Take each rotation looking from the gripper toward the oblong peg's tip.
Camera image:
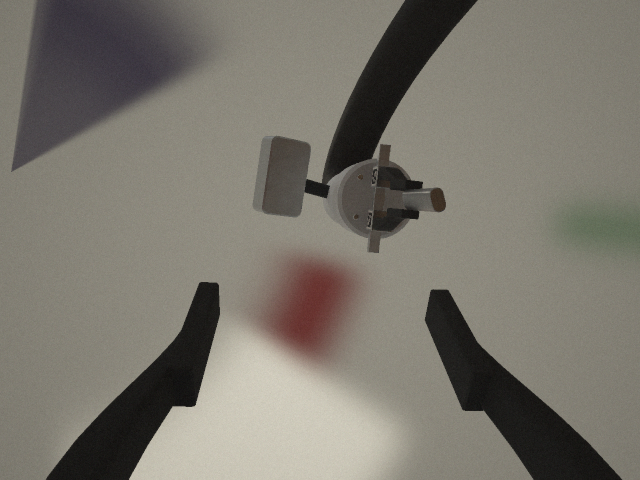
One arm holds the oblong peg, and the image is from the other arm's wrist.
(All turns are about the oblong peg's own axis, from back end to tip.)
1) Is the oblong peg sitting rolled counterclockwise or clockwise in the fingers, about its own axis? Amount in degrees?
21 deg clockwise
